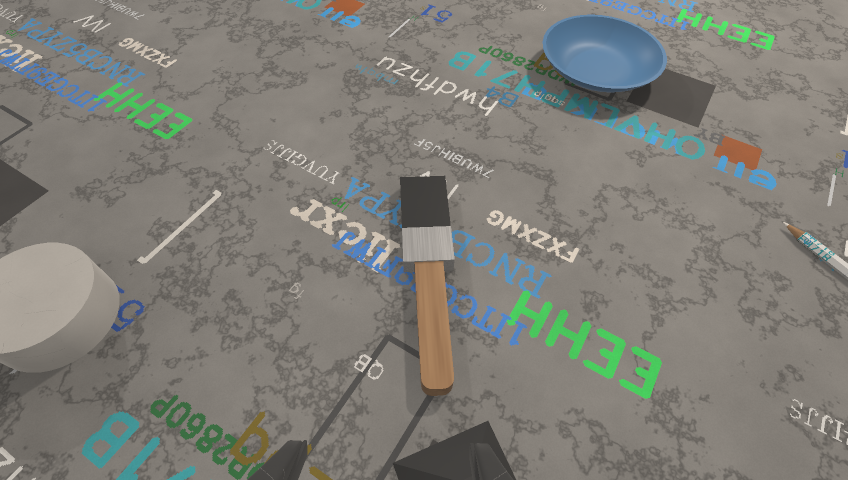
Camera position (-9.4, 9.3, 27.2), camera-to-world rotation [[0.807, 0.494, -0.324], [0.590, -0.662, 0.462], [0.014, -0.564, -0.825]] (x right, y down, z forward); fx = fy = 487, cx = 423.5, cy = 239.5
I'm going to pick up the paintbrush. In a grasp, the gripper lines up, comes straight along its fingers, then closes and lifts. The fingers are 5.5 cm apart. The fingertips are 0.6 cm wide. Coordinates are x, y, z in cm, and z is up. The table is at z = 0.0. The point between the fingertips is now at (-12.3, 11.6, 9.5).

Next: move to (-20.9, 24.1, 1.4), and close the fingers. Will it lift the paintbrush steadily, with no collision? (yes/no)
no

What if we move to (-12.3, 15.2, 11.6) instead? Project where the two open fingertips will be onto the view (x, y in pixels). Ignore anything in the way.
(370, 342) and (533, 345)

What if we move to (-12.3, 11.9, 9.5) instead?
(314, 439) and (474, 441)

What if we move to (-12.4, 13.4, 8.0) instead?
(346, 411) and (490, 413)

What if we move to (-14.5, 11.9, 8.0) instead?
(277, 411) and (421, 413)

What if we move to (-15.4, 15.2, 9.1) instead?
(315, 322) and (452, 324)
